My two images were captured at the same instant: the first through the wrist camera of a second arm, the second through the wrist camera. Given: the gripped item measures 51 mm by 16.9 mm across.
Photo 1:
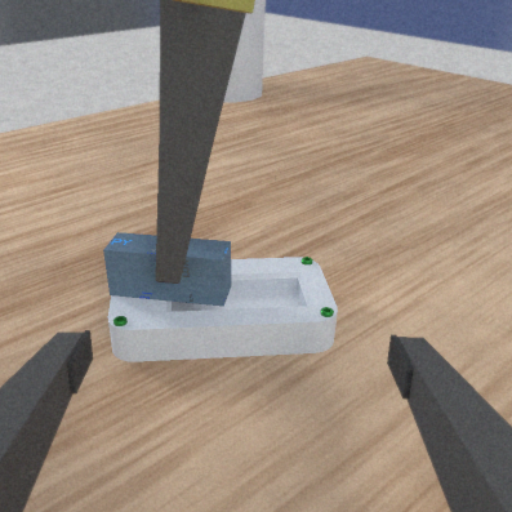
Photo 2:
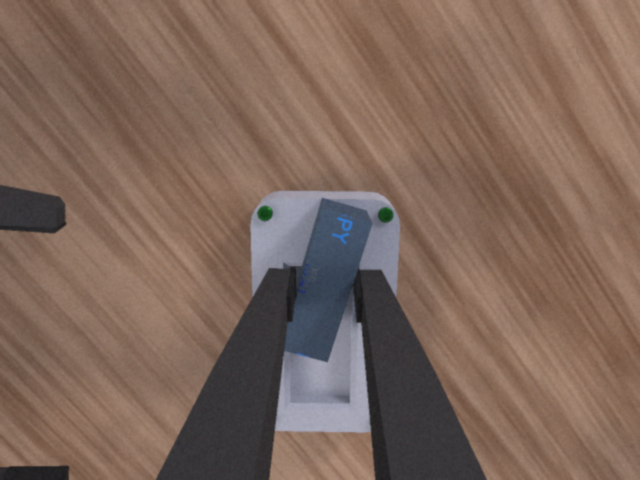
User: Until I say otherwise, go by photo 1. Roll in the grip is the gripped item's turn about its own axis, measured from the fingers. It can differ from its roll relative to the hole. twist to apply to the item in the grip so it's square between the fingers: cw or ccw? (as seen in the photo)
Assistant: ccw
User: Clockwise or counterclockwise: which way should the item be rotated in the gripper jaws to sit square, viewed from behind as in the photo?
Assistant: Counterclockwise
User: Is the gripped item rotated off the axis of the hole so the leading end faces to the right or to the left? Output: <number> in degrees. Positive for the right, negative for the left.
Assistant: +1
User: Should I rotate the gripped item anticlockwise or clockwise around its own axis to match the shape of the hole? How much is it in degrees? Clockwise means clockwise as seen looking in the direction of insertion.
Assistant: 16° anticlockwise
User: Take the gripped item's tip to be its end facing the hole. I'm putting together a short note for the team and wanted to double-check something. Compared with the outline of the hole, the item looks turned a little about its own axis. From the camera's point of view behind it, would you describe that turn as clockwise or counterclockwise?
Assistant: Clockwise
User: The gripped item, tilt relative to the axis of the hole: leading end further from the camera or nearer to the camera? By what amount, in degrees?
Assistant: 1° nearer
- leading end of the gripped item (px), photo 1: [171, 290]
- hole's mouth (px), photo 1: [237, 290]
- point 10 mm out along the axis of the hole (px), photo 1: [237, 271]
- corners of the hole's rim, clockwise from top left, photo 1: [171, 279], [297, 274], [308, 303], [171, 309]
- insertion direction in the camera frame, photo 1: [-0.01, 0.84, 0.55]
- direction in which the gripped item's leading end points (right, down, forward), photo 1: [0.01, 0.84, 0.54]
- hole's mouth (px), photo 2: [320, 339]
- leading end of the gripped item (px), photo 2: [324, 268]
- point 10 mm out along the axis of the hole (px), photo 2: [320, 351]
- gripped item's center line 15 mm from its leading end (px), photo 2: [324, 281]
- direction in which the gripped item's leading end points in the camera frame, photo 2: [0.00, -0.24, 0.97]
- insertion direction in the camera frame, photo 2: [0.01, -0.26, 0.97]
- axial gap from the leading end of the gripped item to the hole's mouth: 0.6 mm
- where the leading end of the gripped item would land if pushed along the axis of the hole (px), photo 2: [324, 268]
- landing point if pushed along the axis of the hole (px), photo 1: [171, 292]
